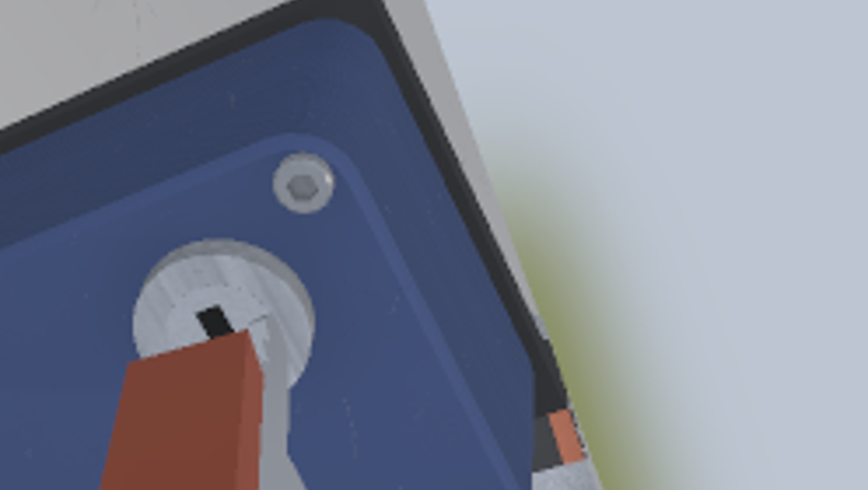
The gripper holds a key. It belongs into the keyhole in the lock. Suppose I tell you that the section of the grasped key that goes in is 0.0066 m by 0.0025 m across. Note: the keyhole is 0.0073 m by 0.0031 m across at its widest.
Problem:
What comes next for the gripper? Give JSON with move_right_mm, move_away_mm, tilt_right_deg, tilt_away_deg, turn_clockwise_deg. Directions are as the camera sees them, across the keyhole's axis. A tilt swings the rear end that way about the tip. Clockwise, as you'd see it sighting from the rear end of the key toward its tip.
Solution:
{"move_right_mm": -4.5, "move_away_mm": 4.8, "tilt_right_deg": -4, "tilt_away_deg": 10, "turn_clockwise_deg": 0}

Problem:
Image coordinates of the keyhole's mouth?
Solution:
[221, 334]

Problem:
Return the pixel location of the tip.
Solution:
[266, 323]

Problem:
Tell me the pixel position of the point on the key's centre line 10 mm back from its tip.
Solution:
[264, 359]

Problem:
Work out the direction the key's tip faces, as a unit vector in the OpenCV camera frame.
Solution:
[-0.02, -0.46, 0.89]

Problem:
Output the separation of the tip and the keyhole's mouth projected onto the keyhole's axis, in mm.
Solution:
3.1 mm

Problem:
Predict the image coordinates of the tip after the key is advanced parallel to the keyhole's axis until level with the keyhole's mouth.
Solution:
[269, 309]

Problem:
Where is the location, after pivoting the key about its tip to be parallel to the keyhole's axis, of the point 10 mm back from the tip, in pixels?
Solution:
[254, 371]
